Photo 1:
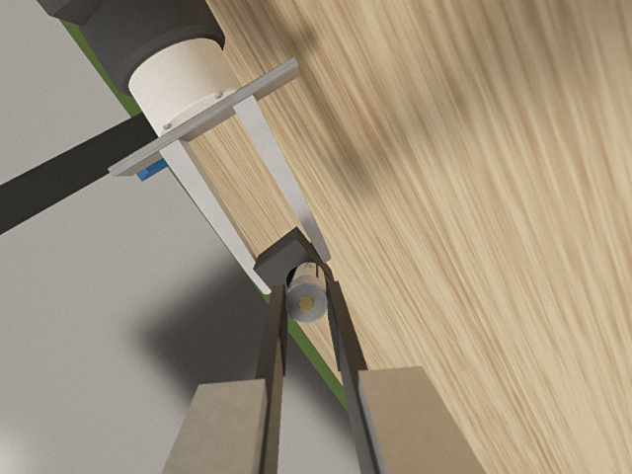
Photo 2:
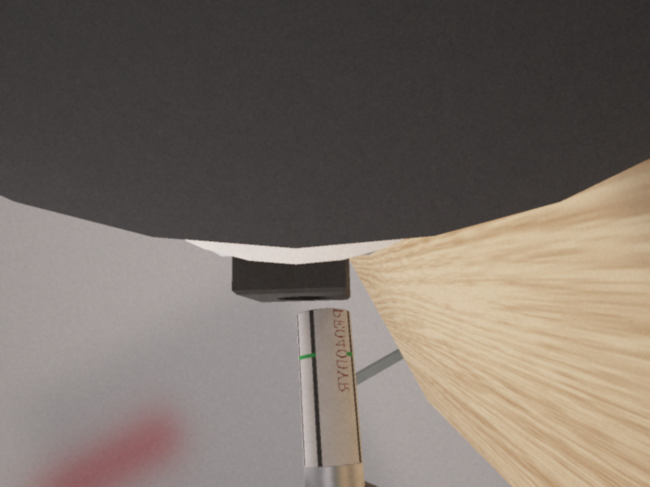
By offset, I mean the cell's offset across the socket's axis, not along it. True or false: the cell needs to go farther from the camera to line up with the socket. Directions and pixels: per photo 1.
True
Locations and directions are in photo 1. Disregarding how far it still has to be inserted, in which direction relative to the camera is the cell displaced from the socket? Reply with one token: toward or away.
toward
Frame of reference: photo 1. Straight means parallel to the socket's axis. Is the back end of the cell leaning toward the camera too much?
Yes
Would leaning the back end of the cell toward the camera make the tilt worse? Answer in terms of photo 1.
Yes
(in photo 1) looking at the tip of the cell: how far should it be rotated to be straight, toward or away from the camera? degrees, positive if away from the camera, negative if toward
-10°
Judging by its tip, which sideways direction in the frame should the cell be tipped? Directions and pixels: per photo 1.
Left
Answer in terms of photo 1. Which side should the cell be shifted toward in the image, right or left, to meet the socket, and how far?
Left, 4.7 mm
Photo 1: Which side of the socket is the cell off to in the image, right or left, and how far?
Right, 4.7 mm
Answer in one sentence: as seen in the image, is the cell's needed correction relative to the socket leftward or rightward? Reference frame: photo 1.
Its needed correction is leftward.
